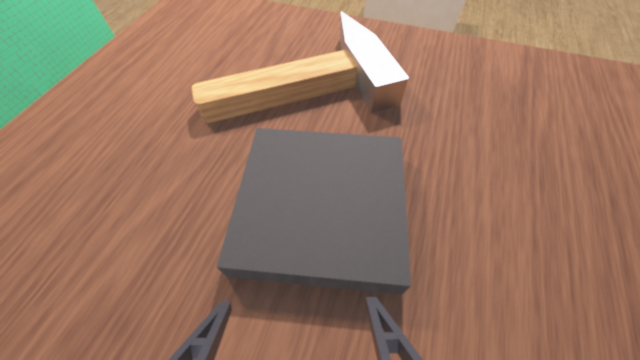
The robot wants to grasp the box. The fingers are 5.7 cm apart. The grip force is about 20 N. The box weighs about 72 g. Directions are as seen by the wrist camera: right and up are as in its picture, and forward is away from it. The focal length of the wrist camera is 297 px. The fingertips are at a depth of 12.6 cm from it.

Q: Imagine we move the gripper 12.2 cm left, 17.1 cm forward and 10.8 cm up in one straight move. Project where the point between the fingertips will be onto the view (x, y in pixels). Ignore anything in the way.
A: (188, 124)

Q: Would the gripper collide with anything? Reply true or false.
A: true

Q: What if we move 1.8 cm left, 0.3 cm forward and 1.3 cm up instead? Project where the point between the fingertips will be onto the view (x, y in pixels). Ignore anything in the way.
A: (258, 269)

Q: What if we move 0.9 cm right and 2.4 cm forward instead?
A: (320, 283)

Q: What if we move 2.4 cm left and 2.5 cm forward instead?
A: (254, 283)

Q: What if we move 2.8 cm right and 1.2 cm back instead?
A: (368, 316)

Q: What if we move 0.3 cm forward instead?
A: (299, 301)

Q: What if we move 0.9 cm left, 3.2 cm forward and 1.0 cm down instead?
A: (286, 298)

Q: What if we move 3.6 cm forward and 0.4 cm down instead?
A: (303, 283)

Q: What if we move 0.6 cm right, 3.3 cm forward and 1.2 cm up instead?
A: (315, 255)
